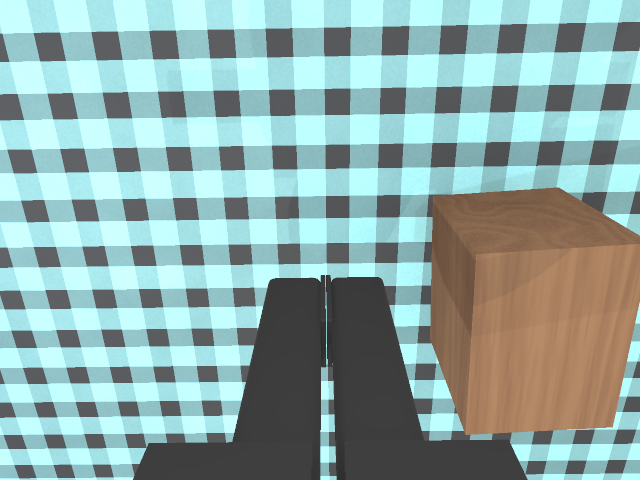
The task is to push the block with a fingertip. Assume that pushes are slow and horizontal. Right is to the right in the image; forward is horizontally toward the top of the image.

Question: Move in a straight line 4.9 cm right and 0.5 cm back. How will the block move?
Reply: It slides along with almost no turn.
